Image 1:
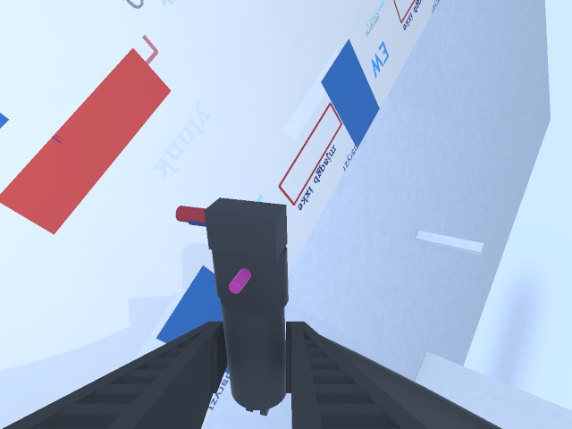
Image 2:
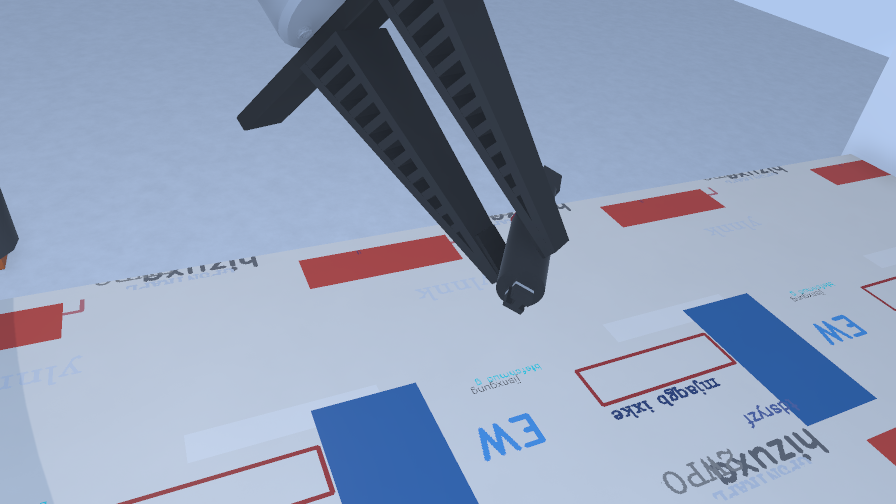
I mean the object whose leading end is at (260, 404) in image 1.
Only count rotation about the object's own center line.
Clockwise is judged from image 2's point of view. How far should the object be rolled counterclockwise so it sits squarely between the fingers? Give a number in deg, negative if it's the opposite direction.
-18

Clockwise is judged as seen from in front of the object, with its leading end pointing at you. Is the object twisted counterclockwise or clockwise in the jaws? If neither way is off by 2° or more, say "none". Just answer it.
counterclockwise

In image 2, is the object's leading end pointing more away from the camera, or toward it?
toward
